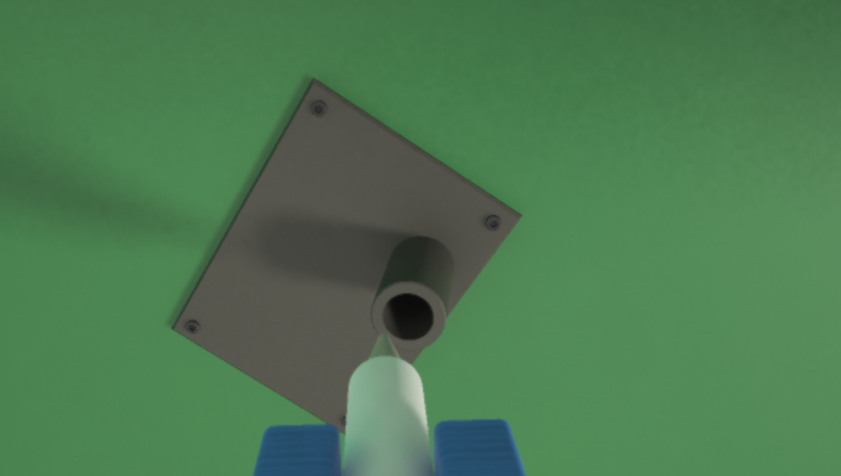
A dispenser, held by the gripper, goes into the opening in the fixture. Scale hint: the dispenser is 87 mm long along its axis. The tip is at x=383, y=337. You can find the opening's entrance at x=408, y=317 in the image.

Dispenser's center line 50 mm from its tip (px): x=386, y=429
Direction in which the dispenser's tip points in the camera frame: [0.00, -0.35, 0.94]
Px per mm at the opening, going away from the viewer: 3.7
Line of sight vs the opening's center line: 24°
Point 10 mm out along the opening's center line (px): x=403, y=333
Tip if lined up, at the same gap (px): x=404, y=330
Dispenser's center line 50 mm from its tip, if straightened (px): x=348, y=447
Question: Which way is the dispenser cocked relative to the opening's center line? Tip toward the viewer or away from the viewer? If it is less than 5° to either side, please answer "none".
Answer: Away
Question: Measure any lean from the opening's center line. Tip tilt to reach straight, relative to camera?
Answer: 7° toward the camera.
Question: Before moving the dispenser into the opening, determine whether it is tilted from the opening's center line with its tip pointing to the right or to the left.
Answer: Left
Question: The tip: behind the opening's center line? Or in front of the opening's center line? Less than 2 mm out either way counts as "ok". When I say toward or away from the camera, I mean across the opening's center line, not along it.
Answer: Behind
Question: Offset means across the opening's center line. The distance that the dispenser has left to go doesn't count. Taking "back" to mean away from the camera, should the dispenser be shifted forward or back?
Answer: forward
